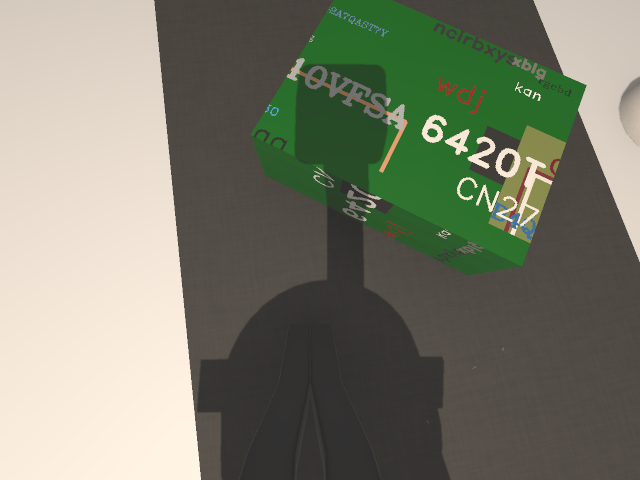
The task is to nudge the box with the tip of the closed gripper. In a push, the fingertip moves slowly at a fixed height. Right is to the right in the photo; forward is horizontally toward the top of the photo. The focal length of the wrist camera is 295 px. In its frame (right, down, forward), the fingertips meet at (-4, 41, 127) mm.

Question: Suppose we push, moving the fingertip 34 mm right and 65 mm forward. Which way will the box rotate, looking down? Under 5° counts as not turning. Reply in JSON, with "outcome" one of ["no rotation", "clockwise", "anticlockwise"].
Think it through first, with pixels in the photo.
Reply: The push goes from (310, 334) to (381, 192).
In the photo, it goes mostly up.
The center of mass is at (409, 134). Projected to the push's height, it's at (403, 144).
The push's line passes through the center of mass.
Pushing up, through the center of mass, slides it with almost no turn.
Answer: {"outcome": "no rotation"}

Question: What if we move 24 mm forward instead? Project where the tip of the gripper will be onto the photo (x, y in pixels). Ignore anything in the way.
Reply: (310, 277)

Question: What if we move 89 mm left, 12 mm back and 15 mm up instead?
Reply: (64, 374)

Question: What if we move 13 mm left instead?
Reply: (278, 334)
